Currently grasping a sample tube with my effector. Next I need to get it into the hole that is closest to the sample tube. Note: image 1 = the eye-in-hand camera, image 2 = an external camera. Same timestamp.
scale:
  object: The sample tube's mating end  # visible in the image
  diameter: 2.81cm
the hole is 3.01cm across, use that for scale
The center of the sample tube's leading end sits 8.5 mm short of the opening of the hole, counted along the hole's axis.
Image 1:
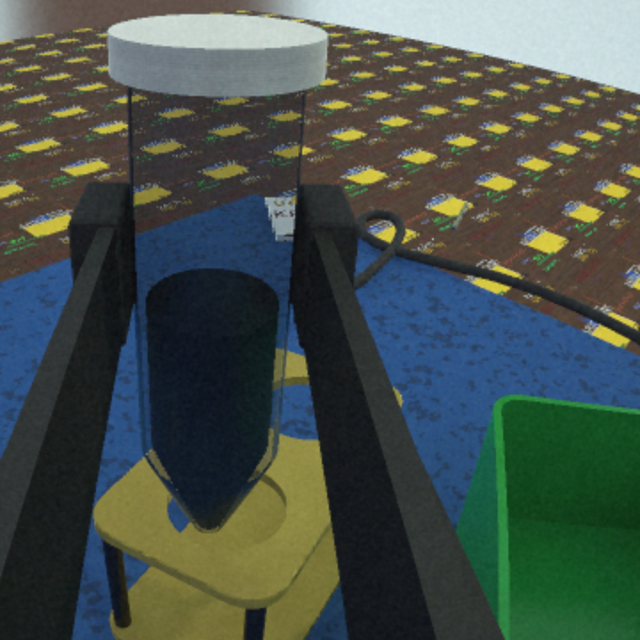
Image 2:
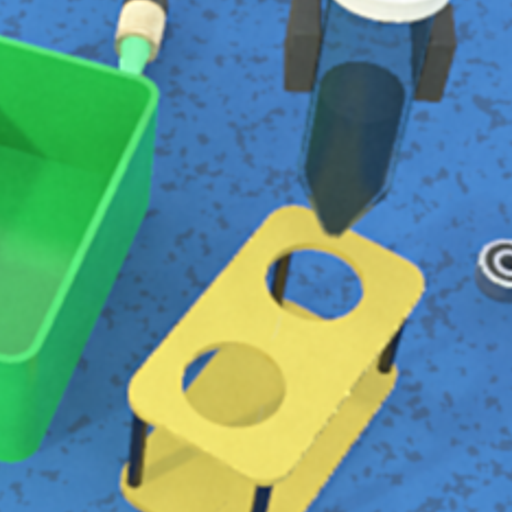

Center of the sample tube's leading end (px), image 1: [208, 522]
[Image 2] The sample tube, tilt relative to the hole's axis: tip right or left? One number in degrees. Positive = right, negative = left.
0
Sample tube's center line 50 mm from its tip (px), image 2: [357, 113]
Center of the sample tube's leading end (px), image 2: [332, 229]
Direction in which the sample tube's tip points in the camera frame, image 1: [-0.02, 0.89, 0.45]
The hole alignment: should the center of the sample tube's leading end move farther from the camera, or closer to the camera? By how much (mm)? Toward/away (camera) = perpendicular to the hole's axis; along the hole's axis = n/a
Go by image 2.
Closer, 14.2 mm
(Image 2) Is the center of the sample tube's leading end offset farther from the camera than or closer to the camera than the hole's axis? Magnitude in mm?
Farther, 14.2 mm
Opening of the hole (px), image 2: [314, 281]
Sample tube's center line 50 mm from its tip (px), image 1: [211, 341]
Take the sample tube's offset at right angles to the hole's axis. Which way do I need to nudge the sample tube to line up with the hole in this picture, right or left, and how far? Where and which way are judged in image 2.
Left, 1.9 mm
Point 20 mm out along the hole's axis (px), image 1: [229, 445]
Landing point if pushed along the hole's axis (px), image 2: [328, 247]
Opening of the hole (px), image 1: [227, 504]
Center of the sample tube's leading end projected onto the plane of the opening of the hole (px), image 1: [208, 545]
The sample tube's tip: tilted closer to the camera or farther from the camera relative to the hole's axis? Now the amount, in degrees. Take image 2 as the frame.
0 deg
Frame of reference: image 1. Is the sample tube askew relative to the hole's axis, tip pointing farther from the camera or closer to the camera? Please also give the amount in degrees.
0 deg
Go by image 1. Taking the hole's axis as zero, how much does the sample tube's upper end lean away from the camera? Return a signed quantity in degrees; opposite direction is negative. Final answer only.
0
